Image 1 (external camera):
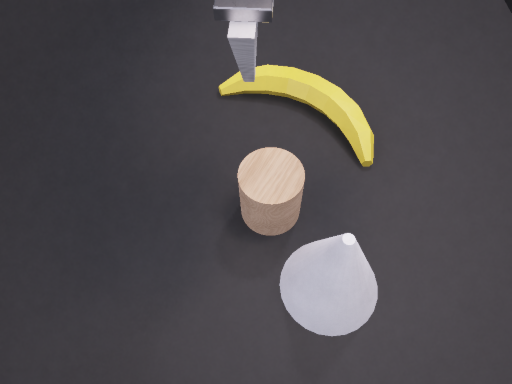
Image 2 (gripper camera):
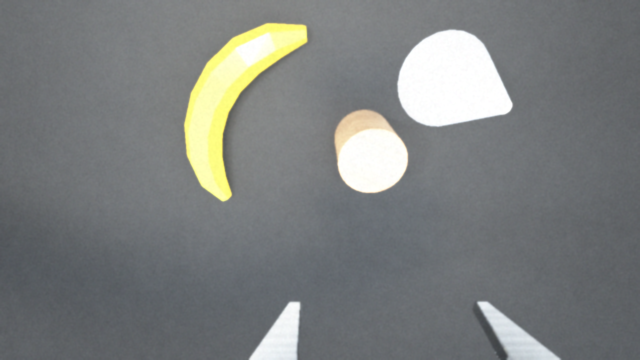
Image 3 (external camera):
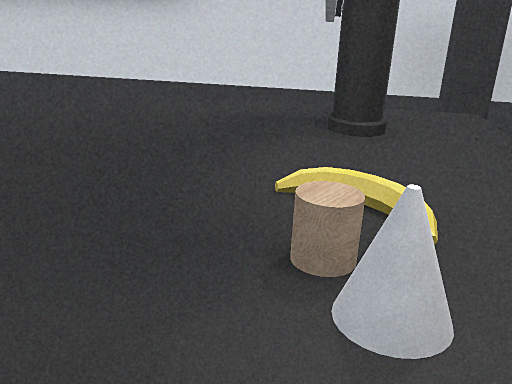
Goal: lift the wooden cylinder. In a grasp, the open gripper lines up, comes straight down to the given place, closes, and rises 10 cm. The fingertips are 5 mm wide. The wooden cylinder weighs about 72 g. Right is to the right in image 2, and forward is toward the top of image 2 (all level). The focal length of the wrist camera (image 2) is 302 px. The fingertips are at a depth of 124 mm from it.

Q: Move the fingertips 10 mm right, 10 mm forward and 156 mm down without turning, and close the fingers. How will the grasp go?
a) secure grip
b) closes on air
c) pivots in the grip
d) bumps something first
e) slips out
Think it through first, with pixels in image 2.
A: Open fingertips: (321, 148) and (403, 148)
Their height above the table: 24 mm
Way in: clear.
The fingers overlap it by 33 mm from their tips.
Width at the pads: 51 mm
Once gripped, the pads press on it head-on.
Weight: about 72 g
Center of mass: (367, 148), 1 mm horizontally from the middle of where it's gripped
The pads can hold that.
Answer: a
